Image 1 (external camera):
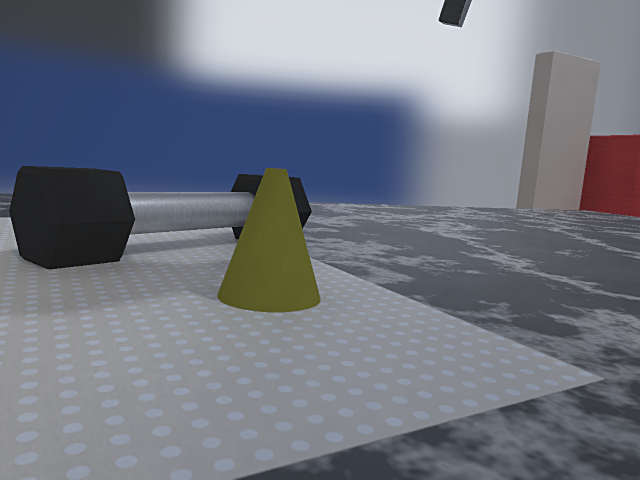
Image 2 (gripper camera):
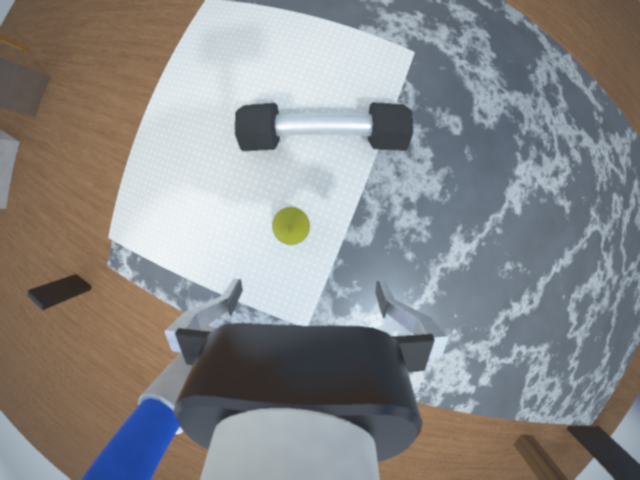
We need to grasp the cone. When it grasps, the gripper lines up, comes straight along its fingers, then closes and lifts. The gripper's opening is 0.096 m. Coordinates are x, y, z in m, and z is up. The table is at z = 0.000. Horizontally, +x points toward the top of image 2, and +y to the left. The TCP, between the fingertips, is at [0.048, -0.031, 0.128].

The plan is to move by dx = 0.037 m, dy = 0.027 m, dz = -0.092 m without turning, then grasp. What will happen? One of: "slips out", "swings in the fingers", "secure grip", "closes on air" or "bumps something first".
secure grip

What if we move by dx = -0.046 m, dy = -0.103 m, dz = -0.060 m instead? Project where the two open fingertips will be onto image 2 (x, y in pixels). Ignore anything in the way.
[369, 313] and [458, 309]

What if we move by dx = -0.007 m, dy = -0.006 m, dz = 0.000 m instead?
[251, 294] and [383, 295]
